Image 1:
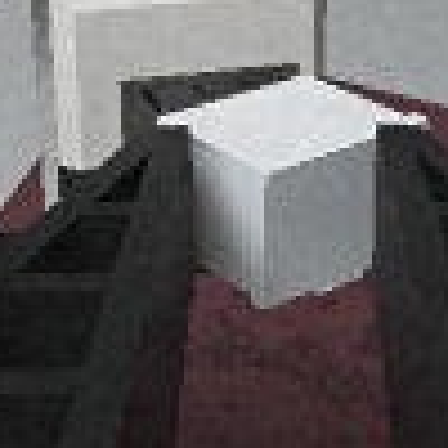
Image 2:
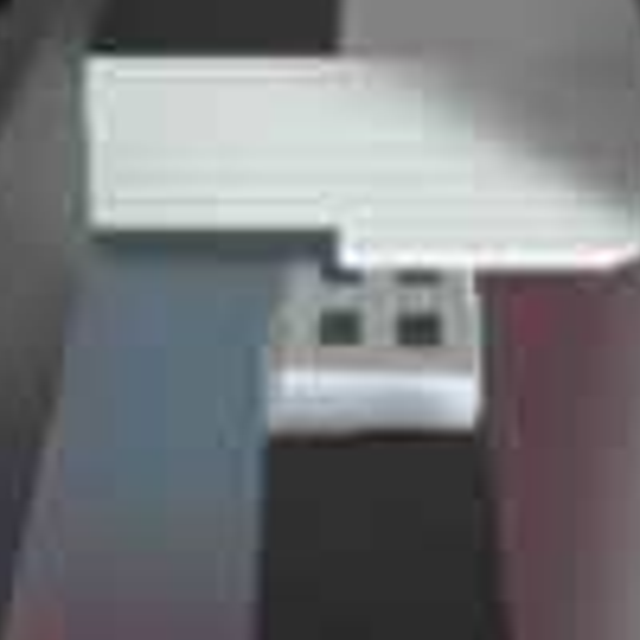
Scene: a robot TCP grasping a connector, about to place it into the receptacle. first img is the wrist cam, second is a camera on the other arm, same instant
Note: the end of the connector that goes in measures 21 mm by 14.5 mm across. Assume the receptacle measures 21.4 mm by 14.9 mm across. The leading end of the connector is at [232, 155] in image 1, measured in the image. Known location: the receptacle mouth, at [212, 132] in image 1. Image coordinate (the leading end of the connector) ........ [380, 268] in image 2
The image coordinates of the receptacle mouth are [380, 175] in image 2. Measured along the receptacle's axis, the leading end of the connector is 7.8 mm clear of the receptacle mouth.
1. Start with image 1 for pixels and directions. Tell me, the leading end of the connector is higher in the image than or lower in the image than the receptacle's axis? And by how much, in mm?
0.0 mm
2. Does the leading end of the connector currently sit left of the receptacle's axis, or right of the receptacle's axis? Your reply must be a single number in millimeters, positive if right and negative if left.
0.1
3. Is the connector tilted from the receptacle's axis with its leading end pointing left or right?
left
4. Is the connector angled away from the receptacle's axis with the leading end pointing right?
no
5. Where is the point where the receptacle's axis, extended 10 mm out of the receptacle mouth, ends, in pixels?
[237, 162]
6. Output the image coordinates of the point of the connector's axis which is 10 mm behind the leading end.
[292, 185]
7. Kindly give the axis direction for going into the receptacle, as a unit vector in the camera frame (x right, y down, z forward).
[-0.30, -0.37, 0.88]
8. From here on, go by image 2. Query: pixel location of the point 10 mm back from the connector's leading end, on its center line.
[375, 351]
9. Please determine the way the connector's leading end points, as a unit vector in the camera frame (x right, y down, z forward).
[0.04, -0.75, -0.67]
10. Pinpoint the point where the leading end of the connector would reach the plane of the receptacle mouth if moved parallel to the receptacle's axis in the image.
[380, 174]
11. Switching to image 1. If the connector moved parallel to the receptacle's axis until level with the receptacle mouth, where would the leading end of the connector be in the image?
[213, 132]
